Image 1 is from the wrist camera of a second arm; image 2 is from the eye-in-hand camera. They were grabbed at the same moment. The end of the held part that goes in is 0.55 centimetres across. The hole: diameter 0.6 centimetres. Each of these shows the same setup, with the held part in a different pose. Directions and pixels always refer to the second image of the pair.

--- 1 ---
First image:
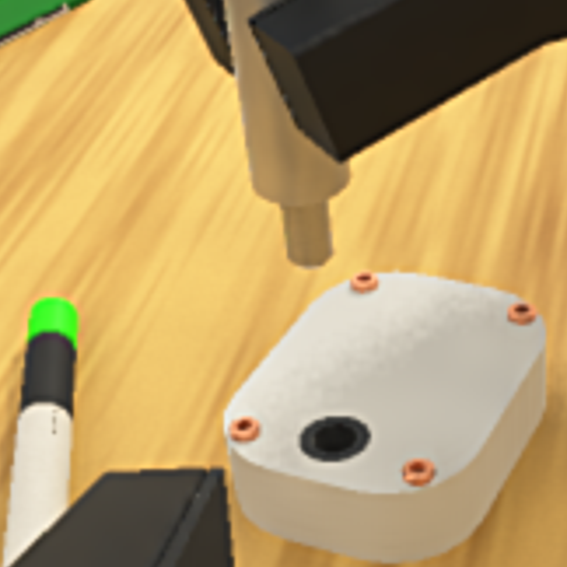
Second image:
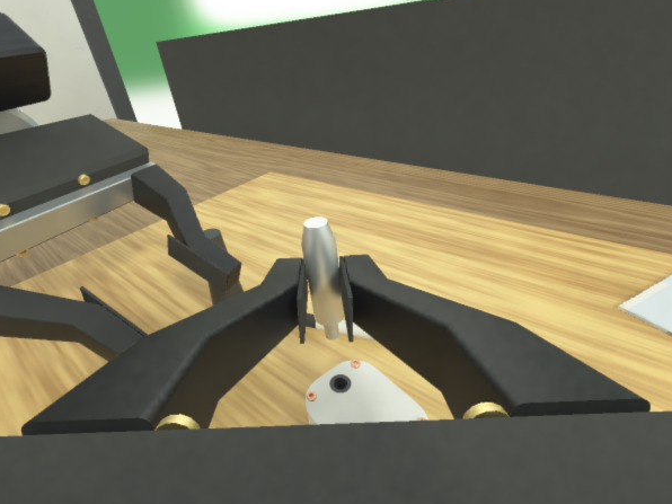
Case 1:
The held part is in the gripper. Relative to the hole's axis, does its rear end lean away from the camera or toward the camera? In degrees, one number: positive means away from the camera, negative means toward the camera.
0.6
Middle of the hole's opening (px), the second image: (340, 383)
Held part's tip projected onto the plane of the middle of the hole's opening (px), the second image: (336, 382)

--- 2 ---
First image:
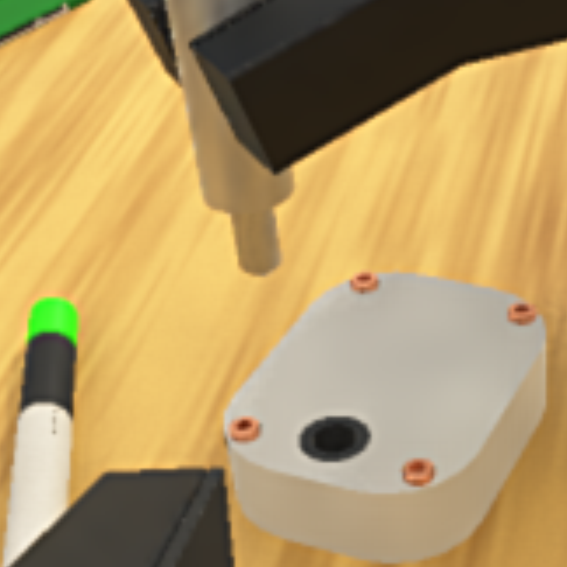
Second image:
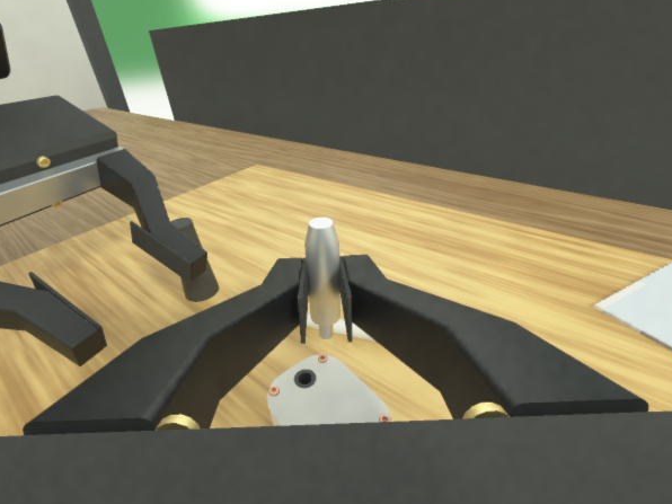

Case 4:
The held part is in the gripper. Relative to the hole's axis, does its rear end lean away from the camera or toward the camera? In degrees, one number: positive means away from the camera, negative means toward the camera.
-0.1
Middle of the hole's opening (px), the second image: (305, 378)
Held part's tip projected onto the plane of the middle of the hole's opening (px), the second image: (328, 371)
